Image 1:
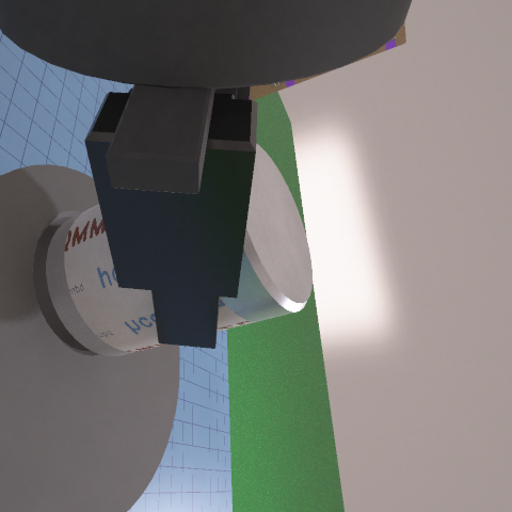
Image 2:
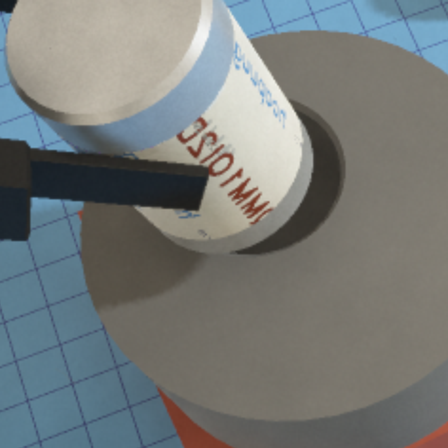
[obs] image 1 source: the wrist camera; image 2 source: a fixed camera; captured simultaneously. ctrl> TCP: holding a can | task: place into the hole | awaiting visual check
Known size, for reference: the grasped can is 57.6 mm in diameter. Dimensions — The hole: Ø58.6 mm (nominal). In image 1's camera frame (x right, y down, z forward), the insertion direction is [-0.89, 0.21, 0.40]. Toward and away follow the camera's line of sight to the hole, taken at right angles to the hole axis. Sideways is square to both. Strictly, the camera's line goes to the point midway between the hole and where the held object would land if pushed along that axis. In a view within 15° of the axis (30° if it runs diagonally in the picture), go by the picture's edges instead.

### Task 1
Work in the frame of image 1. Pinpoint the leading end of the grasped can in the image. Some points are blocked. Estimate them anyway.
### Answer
(103,284)
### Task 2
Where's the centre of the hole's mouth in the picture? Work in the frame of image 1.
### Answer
(88,281)
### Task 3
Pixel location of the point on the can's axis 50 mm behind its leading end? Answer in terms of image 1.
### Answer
(207,245)
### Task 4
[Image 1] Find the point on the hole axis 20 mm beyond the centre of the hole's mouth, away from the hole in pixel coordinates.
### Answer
(127,272)
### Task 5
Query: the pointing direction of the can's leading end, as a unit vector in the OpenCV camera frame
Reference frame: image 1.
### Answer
[-0.82, 0.30, 0.49]
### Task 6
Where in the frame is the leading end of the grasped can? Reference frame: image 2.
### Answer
(230,175)
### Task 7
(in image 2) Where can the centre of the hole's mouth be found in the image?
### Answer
(253,174)
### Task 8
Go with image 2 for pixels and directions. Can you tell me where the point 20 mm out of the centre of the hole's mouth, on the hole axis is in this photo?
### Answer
(237,140)
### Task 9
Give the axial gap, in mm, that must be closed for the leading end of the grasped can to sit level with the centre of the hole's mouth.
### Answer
13.4 mm
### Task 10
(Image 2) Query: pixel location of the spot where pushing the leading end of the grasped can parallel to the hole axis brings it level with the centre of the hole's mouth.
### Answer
(242,196)
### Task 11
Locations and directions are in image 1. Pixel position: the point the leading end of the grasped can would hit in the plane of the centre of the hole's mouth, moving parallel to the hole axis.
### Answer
(76,290)
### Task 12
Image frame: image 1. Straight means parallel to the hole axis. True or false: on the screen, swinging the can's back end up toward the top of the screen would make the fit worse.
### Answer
True
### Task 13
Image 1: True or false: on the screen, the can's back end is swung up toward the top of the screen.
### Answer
True
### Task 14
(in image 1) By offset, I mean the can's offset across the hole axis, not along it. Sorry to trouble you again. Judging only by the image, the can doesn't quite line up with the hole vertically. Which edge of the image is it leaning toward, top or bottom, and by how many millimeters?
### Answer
Bottom, 2.5 mm
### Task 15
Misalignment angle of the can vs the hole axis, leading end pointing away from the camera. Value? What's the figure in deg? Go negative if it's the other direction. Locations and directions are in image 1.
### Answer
5.9
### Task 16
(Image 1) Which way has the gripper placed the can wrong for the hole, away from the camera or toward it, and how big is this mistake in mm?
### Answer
Toward the camera, 8.9 mm.
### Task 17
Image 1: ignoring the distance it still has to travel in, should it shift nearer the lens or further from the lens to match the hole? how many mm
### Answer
further from the lens, 8.9 mm
